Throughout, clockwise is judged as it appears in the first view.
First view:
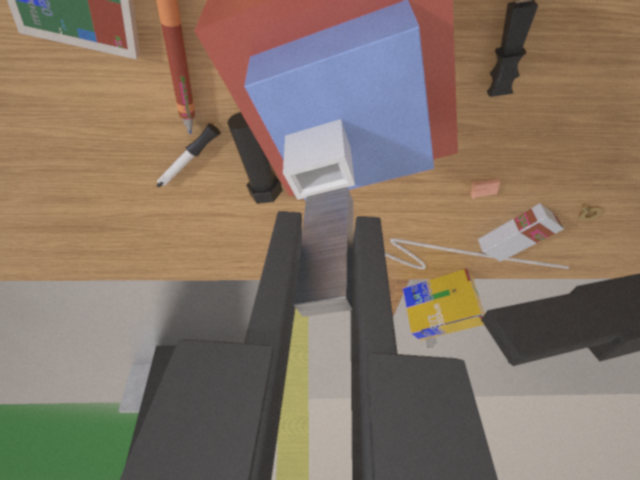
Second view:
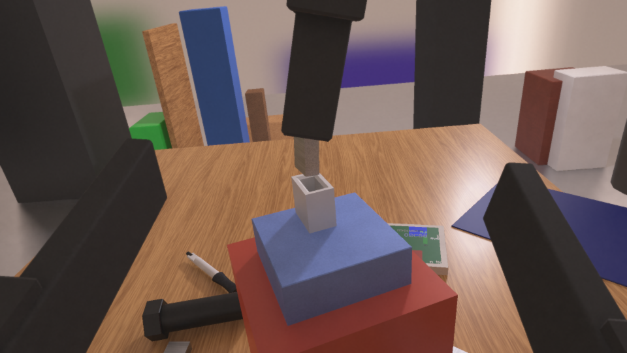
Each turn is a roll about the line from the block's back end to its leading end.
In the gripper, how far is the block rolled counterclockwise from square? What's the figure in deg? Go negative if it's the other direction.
22
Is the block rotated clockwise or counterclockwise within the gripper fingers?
counterclockwise
